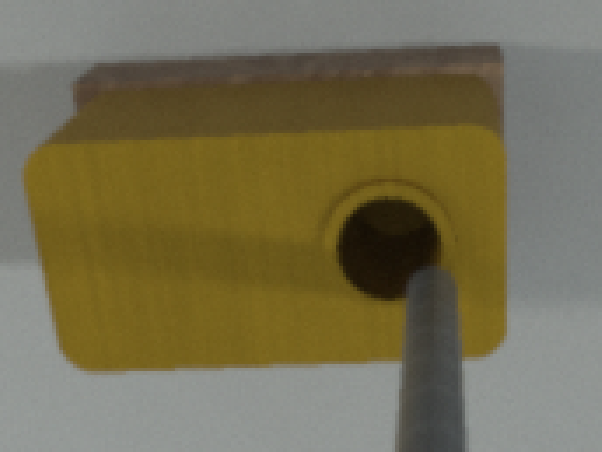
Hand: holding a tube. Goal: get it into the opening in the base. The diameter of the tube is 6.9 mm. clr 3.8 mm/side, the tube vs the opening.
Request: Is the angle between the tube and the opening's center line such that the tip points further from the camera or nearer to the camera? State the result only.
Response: Further
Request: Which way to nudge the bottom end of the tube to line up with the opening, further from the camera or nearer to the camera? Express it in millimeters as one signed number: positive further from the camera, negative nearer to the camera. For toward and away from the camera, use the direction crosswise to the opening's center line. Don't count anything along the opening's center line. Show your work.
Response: Tip at (432, 291), opening at (389, 250)
Gap along the axis ≈ 3.1 mm
Pushed straight in, it lands at (433, 284)
Its miss has a component of 31.6 px further from the camera
Scale that way ≈ 7.01 px/mm
Offset = 31.6 / 7.01 = 4.5 mm
=> -4.5
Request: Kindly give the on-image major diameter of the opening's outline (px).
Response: 106
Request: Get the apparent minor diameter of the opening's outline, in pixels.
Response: 103
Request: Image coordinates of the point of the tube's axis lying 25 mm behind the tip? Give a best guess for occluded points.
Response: (432, 347)
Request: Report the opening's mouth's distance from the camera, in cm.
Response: 17.0 cm
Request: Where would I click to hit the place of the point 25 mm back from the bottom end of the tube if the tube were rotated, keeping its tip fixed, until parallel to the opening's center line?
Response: (432, 365)
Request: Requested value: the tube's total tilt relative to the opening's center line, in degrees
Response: 5
